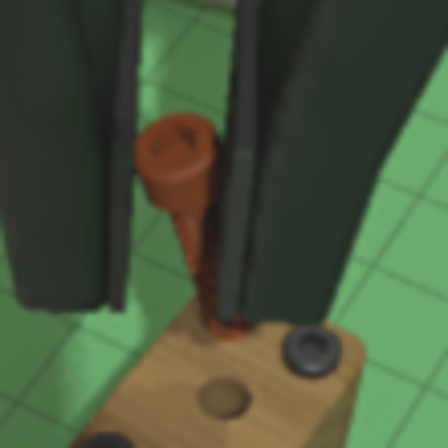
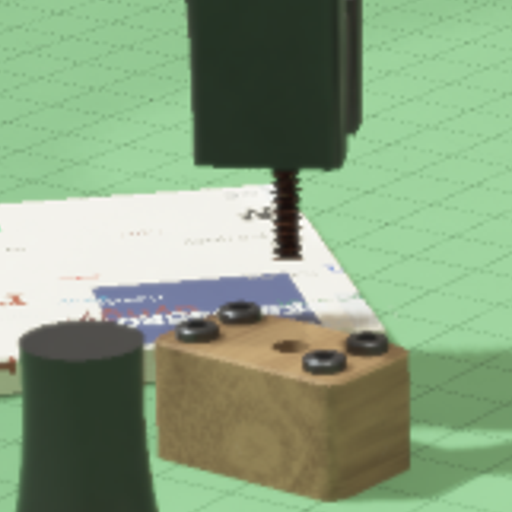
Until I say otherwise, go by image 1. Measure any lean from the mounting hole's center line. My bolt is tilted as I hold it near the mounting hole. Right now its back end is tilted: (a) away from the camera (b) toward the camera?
b
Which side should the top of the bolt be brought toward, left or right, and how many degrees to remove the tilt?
Right, 15°
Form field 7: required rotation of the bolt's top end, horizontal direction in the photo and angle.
Right, 15°
